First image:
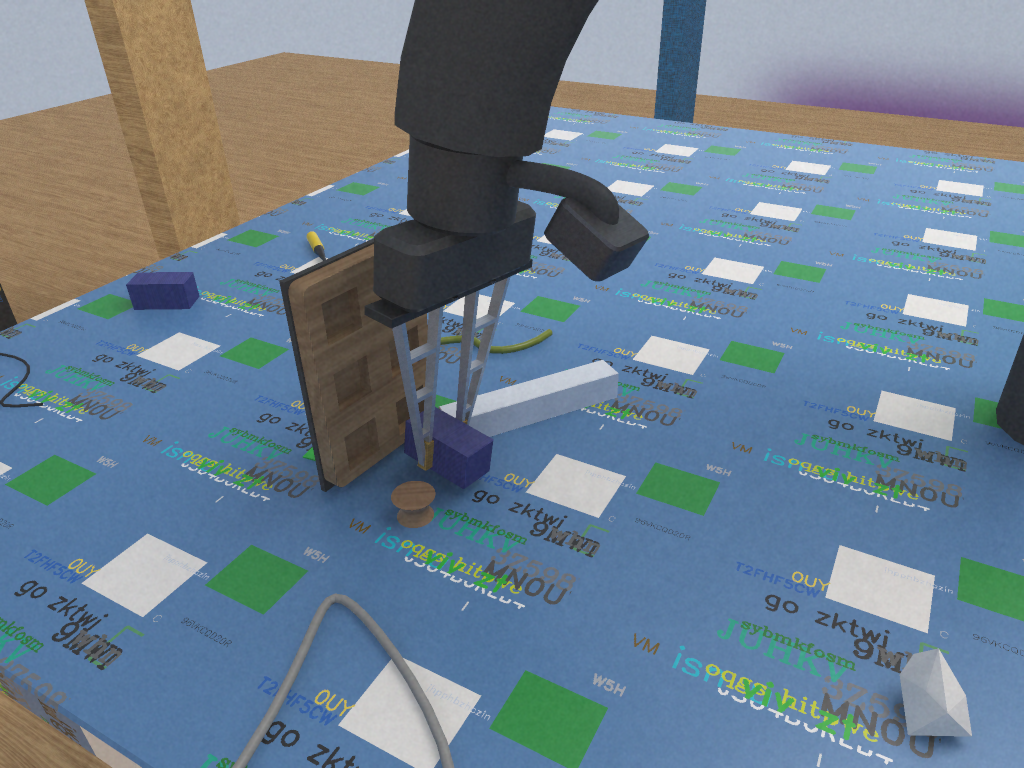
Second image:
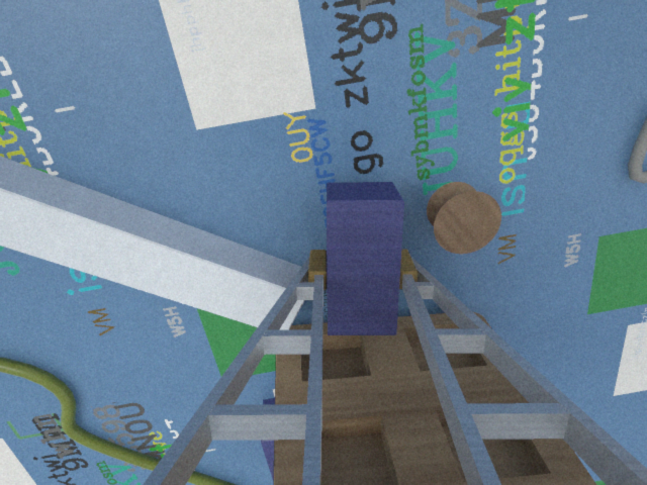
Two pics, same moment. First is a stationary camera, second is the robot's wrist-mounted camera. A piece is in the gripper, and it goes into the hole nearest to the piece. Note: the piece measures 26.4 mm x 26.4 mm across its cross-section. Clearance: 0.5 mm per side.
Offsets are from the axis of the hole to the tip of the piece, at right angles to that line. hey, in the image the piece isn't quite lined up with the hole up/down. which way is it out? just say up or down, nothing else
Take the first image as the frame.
down
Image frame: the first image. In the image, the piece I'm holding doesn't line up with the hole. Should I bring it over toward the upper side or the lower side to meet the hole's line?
upper
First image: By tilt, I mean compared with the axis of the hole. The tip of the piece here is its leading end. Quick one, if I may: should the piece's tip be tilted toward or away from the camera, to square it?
Away
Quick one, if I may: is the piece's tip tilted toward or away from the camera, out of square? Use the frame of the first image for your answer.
Toward
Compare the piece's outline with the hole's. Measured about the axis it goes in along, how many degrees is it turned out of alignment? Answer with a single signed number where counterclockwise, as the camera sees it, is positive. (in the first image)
-5 degrees
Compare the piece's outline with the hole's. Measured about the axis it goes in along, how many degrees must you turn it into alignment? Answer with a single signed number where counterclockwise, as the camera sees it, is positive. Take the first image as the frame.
+5 degrees
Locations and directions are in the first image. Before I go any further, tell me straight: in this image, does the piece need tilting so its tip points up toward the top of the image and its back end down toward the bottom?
No
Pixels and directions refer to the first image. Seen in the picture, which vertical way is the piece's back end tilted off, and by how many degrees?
Down, 5°
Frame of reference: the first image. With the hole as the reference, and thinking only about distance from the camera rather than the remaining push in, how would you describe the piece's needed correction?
Further from the camera
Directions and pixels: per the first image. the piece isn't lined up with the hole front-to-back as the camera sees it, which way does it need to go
back, away from the camera
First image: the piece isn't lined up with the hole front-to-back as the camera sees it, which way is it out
forward, toward the camera
